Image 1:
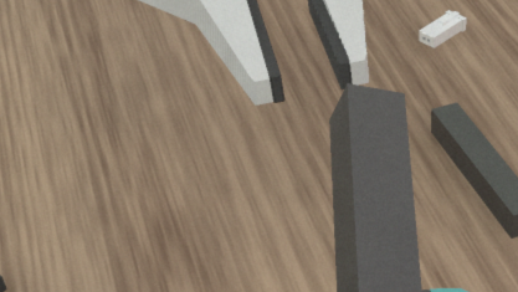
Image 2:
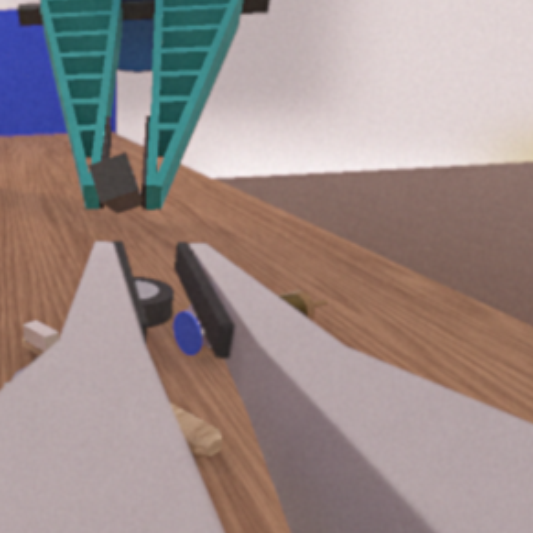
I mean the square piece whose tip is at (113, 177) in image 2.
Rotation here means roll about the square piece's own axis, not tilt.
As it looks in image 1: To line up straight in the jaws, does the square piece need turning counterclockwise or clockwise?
Counterclockwise
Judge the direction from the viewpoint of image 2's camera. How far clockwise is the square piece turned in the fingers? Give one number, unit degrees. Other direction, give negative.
-19
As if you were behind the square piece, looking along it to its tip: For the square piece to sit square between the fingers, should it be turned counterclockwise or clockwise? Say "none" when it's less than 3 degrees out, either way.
Counterclockwise
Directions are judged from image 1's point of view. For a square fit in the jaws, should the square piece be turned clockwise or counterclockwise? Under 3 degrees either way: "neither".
Counterclockwise
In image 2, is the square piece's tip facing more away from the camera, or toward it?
Toward
